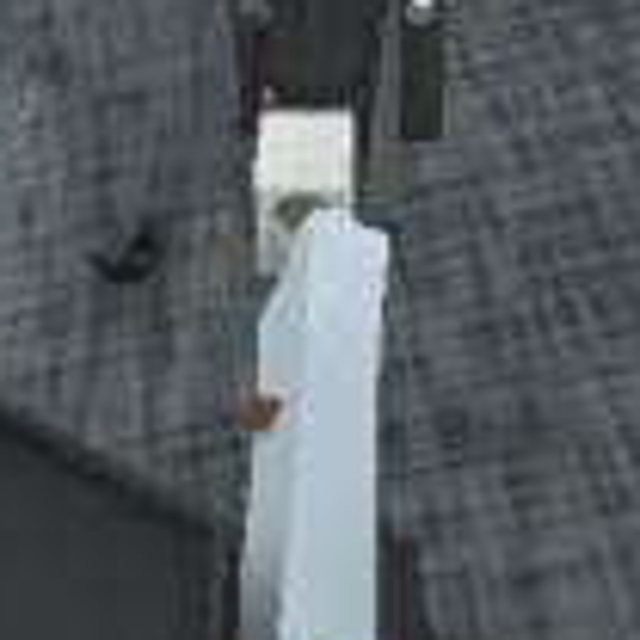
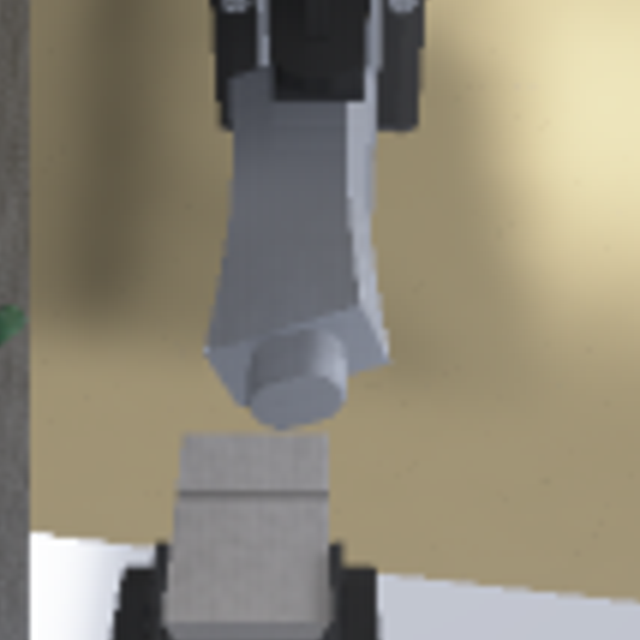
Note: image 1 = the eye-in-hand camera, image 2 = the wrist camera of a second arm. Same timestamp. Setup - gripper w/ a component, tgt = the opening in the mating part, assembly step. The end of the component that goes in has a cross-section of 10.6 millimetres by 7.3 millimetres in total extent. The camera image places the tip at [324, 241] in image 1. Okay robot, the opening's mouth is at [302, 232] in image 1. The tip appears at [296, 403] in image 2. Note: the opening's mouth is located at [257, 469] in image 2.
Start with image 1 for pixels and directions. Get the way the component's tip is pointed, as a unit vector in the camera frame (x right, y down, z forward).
[0.05, -0.69, 0.72]
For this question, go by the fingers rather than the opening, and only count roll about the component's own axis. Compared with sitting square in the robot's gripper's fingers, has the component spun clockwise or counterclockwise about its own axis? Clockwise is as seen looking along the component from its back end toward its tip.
Clockwise
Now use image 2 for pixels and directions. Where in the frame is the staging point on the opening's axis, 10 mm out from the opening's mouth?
[260, 401]
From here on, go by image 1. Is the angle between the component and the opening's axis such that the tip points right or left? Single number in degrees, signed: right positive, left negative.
0
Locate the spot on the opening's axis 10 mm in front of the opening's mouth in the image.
[298, 285]
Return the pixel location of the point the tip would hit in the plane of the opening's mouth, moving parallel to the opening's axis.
[327, 207]
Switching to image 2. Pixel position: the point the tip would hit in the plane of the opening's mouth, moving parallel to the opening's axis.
[295, 448]
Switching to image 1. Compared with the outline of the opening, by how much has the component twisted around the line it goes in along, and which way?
Clockwise, 22°.
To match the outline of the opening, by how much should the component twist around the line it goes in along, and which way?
Anticlockwise, 22°.
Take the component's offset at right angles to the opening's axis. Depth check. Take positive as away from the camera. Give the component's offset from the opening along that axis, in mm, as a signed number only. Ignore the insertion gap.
-4
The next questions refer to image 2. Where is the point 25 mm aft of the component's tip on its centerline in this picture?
[299, 254]
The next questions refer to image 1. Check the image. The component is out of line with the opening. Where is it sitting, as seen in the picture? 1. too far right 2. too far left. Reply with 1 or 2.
1
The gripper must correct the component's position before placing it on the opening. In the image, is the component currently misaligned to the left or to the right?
To the right
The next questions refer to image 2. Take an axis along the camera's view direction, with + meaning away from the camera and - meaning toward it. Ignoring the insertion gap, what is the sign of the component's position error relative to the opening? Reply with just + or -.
-
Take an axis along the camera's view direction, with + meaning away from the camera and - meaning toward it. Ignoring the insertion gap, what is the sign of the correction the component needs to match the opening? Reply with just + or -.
+
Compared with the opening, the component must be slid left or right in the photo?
Left
